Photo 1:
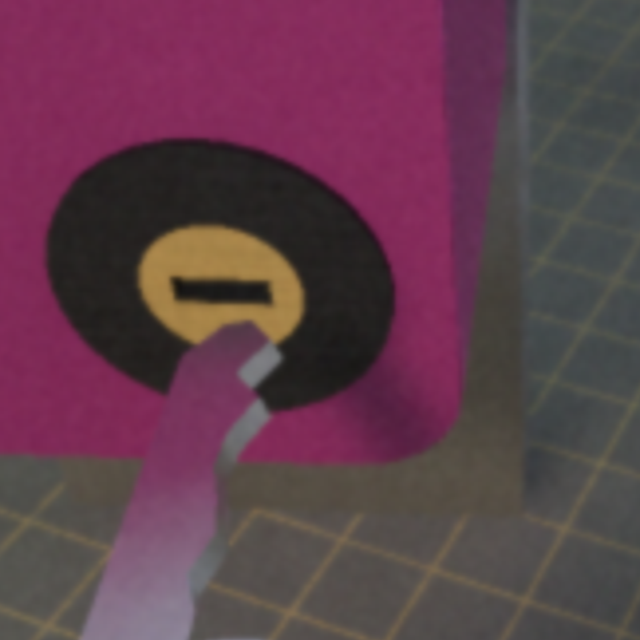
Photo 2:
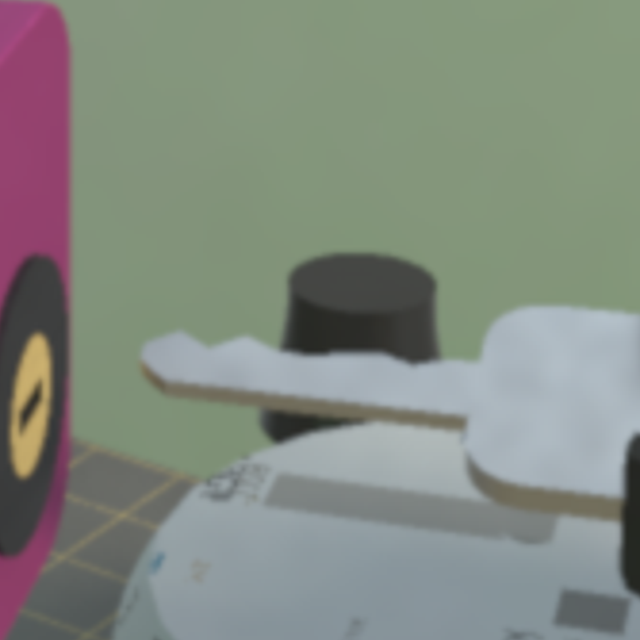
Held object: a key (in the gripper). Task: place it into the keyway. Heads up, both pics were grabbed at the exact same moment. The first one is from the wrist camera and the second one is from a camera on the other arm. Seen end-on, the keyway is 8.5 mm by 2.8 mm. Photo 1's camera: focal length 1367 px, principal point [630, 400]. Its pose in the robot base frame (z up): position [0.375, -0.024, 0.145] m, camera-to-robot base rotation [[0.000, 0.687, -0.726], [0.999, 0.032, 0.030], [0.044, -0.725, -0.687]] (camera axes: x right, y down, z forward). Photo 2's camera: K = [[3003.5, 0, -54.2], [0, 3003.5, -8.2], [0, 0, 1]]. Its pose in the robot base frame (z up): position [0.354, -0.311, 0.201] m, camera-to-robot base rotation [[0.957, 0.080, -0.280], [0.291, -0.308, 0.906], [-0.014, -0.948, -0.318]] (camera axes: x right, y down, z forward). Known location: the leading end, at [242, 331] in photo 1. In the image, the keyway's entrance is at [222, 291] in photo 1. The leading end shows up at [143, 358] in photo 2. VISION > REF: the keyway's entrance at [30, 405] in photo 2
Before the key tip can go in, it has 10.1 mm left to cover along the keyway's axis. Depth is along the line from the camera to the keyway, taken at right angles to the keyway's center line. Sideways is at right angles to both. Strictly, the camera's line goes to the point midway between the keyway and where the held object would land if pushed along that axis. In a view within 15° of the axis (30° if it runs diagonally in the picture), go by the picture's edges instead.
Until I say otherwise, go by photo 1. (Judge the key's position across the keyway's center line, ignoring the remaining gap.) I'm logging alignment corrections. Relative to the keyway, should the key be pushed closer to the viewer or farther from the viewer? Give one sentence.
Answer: It should be pushed farther from the viewer.

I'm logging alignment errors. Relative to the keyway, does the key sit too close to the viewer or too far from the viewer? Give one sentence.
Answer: It sits too close to the viewer.

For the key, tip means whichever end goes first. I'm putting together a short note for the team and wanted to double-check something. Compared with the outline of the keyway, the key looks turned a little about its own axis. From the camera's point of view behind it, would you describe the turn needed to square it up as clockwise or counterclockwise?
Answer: Clockwise
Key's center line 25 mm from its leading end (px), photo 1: [164, 579]
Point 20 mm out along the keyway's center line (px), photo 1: [165, 457]
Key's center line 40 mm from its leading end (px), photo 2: [559, 407]
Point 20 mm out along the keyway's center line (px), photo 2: [232, 430]
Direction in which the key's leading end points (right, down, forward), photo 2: [-0.96, -0.08, 0.28]
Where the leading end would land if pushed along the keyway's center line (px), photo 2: [42, 346]
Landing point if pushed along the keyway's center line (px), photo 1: [267, 253]
